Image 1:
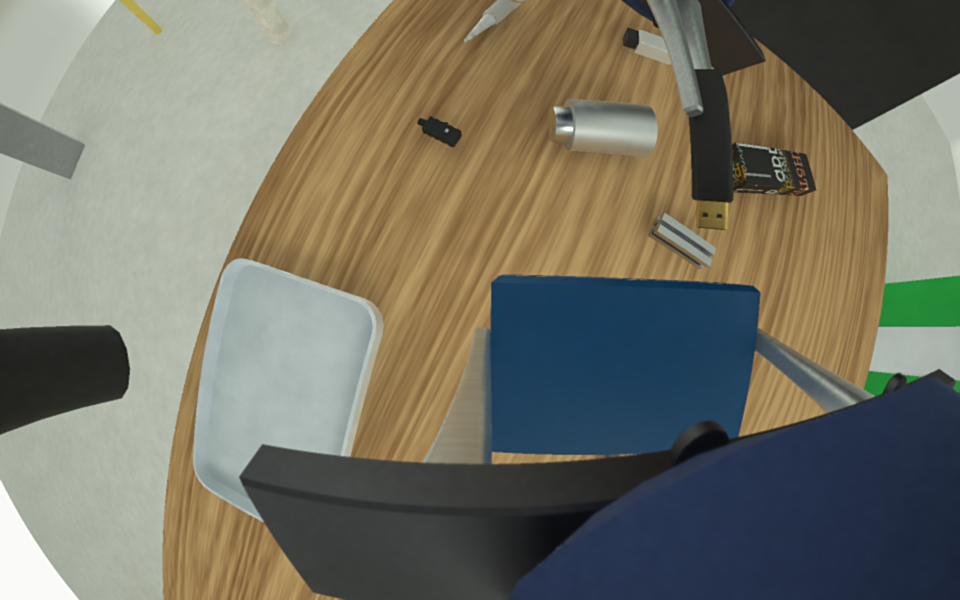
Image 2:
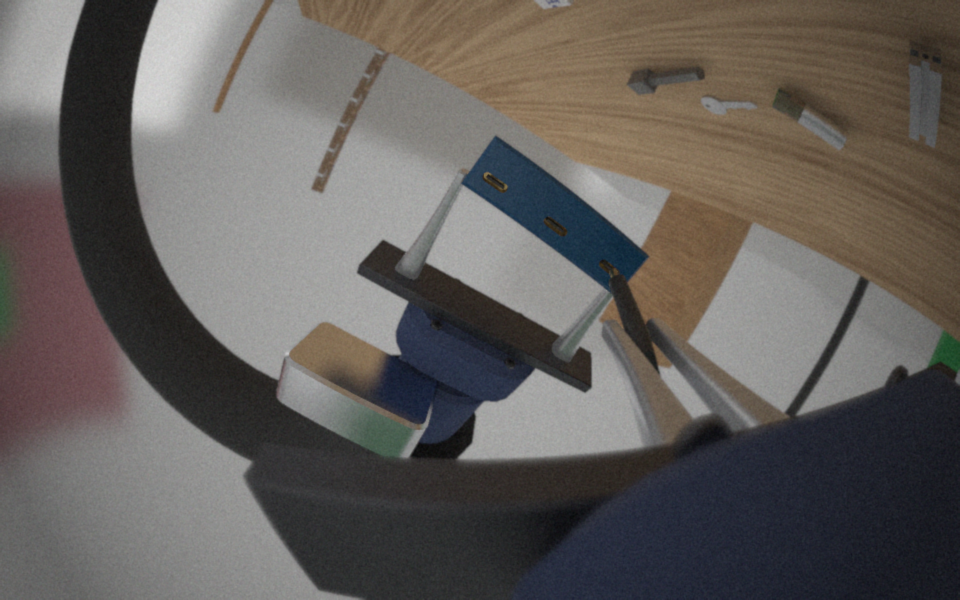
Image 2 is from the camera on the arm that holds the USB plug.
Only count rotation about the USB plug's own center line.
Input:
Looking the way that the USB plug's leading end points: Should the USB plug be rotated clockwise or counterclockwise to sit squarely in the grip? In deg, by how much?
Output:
clockwise, 25.8 degrees

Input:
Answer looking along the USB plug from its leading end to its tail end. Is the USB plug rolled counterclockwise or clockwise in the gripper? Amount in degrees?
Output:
clockwise, 25.8 degrees

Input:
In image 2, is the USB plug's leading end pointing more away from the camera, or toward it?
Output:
away
